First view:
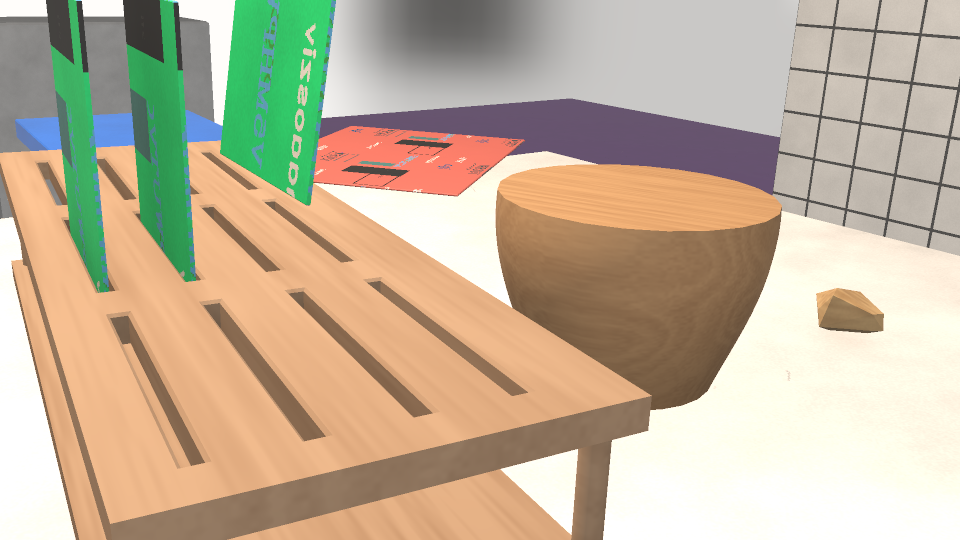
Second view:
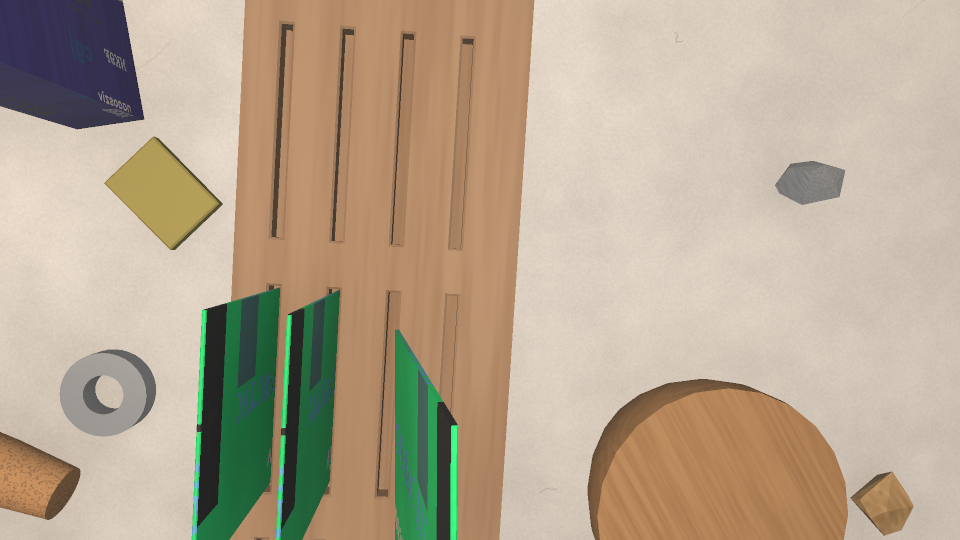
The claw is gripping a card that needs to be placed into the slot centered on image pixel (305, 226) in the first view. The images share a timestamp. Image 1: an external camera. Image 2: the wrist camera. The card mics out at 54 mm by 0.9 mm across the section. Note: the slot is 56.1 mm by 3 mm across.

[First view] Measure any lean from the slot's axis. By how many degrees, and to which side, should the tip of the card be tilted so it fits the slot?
8° to the right
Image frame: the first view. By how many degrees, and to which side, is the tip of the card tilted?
8° to the left
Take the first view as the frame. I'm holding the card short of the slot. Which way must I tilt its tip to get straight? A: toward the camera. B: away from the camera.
B
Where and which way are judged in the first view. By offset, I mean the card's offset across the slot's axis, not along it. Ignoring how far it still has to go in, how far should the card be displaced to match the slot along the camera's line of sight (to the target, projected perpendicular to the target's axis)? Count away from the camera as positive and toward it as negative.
+10.0 mm
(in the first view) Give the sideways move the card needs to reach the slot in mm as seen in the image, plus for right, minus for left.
+9.5 mm
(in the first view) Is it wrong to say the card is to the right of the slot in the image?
Yes
